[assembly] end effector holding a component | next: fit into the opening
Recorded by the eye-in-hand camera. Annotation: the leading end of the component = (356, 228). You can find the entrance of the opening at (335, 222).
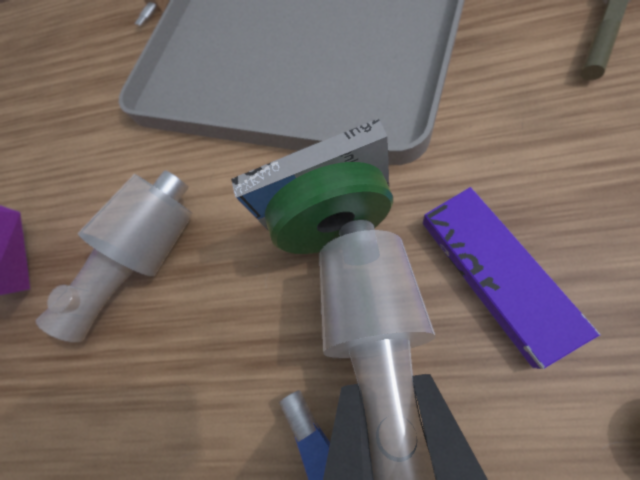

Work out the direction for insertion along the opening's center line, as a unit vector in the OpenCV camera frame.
[-0.31, -0.87, 0.37]
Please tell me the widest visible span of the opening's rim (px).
38 px
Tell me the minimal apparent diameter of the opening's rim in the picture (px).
16 px
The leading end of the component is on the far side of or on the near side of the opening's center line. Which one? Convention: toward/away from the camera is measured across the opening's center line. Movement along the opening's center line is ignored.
Far side
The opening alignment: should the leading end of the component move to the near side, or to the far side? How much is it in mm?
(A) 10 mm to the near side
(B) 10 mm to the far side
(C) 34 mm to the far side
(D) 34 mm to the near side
A
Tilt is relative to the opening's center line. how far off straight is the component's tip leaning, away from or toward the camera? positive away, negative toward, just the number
+7.0°
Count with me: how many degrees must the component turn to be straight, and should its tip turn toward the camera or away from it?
7.0 degrees, toward the camera.
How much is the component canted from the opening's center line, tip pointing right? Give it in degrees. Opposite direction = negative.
+9.8
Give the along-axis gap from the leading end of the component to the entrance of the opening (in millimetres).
2 mm
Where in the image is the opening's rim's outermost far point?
(339, 229)
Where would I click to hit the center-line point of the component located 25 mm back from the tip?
(367, 286)
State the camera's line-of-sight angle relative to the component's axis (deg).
61.3°
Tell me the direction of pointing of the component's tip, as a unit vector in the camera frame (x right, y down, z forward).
[-0.12, -0.88, 0.46]
